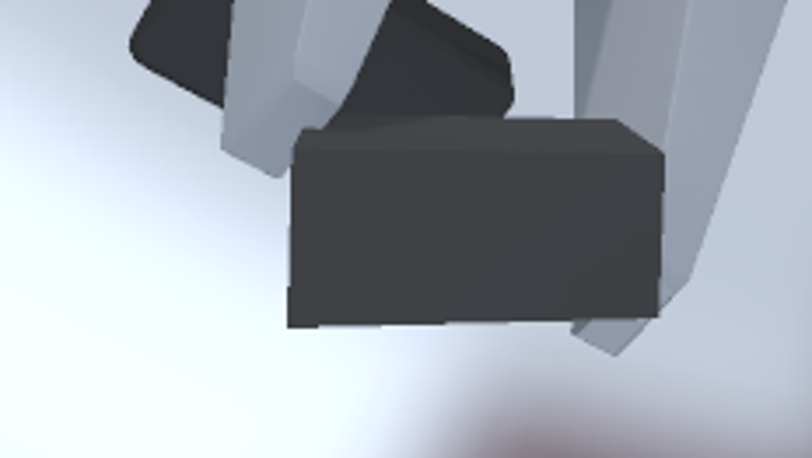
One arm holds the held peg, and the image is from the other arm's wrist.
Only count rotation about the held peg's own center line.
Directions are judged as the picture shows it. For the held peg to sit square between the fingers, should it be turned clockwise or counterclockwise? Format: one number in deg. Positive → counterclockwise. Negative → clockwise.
-31
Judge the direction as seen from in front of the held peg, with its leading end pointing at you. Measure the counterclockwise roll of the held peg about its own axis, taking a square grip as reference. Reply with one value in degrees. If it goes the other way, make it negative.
+31
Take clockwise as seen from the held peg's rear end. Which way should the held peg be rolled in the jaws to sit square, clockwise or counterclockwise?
counterclockwise
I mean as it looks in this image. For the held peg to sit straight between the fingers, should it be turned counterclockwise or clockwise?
clockwise
